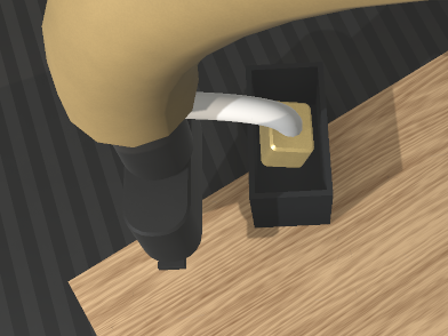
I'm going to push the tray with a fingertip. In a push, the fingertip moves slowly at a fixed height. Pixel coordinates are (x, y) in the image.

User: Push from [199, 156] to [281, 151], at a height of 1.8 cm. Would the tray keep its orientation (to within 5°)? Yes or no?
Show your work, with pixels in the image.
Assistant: In the image, it goes mostly right.
The center of mass is at [288, 148].
The push's line passes through the center of mass.
Pushing right, through the center of mass, slides it with almost no turn.
Answer: Yes
